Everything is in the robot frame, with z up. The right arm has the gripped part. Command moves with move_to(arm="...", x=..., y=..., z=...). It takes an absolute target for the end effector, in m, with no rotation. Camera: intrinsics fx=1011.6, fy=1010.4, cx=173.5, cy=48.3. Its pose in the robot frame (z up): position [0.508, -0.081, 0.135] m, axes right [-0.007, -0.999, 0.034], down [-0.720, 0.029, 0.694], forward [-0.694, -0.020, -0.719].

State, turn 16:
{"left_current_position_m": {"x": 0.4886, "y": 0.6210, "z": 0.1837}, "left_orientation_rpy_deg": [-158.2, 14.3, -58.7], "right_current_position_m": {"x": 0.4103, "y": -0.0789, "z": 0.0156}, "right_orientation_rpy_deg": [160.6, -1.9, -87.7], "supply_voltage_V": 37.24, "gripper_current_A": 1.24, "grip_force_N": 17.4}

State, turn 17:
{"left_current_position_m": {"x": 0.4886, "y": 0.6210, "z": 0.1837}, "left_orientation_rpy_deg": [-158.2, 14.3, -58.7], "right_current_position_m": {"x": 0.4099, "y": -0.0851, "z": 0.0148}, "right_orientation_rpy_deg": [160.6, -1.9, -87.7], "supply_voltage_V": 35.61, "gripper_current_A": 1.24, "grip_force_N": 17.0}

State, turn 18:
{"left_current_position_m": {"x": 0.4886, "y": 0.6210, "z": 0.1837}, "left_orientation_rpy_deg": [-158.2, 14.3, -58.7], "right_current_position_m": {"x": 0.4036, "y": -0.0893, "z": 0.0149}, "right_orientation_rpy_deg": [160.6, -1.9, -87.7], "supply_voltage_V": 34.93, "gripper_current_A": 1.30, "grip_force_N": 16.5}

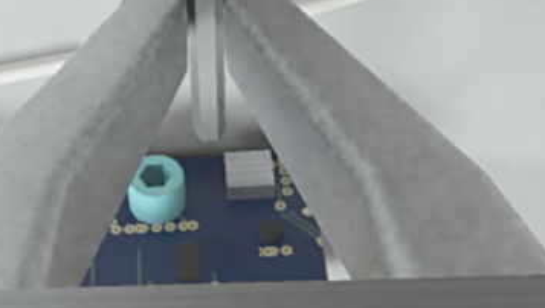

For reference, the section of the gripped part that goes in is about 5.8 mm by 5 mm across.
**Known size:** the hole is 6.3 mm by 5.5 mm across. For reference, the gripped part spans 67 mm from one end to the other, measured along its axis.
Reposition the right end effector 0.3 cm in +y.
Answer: move_to(arm="right", x=0.4036, y=-0.0863, z=0.0149)
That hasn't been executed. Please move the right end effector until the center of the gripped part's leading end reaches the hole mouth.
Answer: move_to(arm="right", x=0.3911, y=-0.0793, z=0.0147)
